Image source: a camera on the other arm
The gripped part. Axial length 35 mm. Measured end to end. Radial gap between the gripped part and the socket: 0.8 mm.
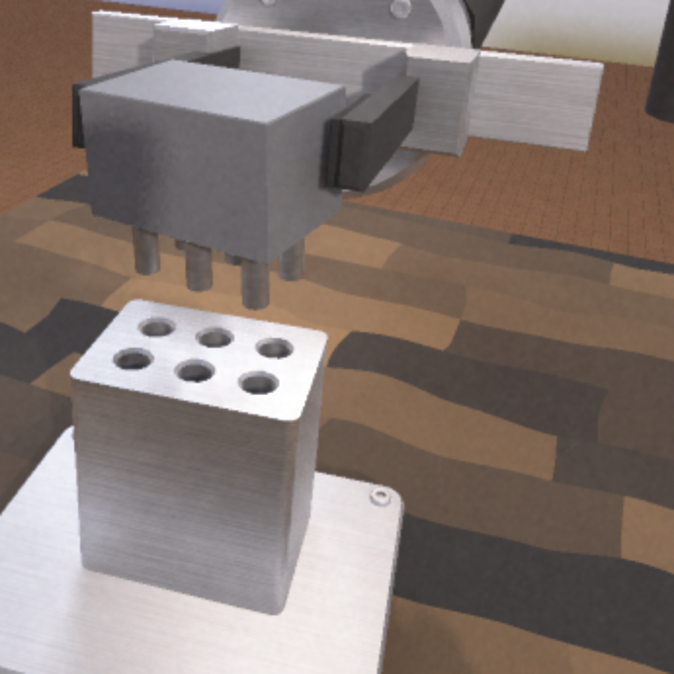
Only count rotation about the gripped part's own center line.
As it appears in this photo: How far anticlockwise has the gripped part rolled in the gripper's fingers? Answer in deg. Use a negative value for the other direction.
-14

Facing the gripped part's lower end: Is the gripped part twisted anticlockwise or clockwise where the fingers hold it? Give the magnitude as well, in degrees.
anticlockwise, 14°
